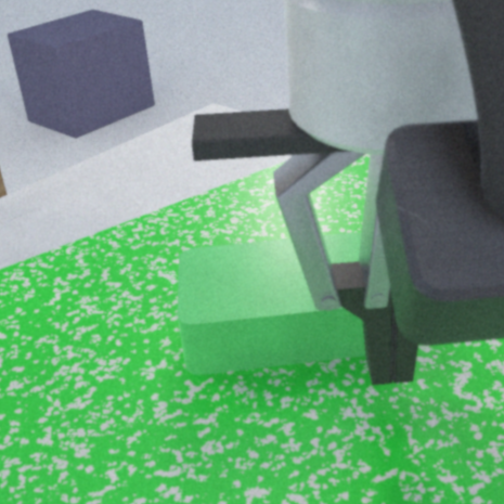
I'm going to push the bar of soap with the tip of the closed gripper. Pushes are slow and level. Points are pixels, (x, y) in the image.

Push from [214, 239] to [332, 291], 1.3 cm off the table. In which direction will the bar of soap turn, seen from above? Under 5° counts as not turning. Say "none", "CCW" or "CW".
CW
